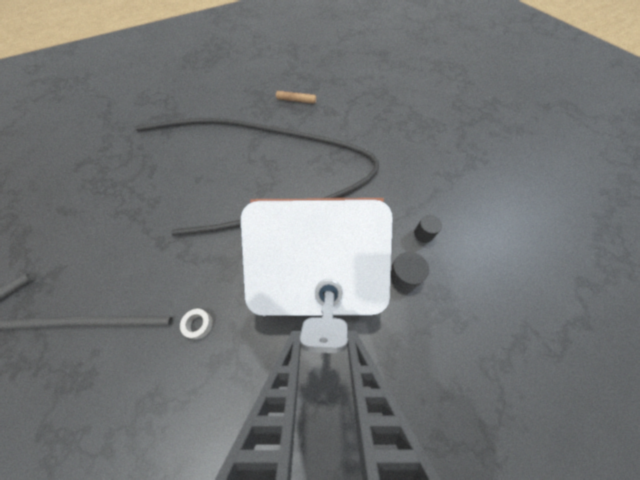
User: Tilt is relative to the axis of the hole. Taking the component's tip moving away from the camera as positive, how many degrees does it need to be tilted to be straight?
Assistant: 8°
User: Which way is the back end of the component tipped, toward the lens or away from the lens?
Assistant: Away from the lens
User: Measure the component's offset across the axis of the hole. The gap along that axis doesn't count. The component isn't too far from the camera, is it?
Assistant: No, it isn't.
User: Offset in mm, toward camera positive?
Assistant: 1.5 mm
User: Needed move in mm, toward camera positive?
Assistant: -1.5 mm
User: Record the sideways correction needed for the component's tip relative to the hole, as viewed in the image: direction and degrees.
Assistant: Left, 5°
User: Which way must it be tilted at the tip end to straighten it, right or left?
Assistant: left
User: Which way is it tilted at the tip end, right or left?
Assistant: right
